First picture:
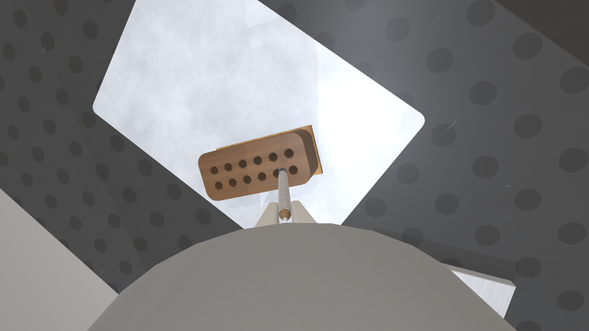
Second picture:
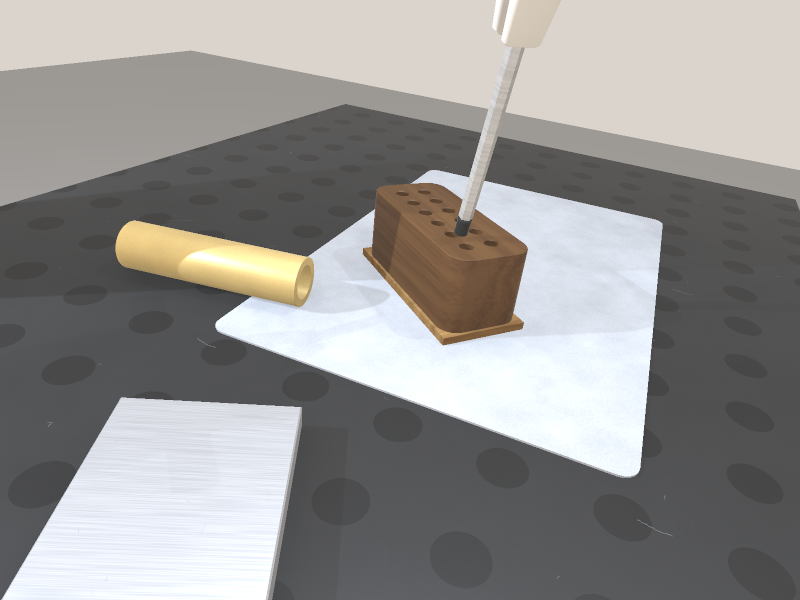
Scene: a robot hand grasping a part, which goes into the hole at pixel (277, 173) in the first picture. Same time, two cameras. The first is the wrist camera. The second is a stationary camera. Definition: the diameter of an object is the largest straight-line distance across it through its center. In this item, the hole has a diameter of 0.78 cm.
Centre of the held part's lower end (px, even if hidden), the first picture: [282, 171]
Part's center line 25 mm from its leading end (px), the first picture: [283, 178]
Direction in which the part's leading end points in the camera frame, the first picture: [-0.06, -0.18, 0.98]
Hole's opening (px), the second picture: [451, 233]
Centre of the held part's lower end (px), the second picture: [460, 233]
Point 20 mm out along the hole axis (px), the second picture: [457, 197]
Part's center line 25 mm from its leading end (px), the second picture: [472, 194]
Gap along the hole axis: 3.0 mm
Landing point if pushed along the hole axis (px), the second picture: [459, 238]
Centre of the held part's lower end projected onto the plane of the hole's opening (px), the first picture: [283, 170]
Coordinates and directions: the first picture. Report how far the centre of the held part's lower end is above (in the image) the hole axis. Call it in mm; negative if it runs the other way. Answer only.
2.6
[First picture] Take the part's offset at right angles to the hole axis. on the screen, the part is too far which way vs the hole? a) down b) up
b
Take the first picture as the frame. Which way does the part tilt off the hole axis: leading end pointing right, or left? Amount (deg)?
17 degrees left
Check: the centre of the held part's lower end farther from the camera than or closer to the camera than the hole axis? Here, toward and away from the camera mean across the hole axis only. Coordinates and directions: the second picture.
Closer
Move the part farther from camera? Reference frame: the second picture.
Yes
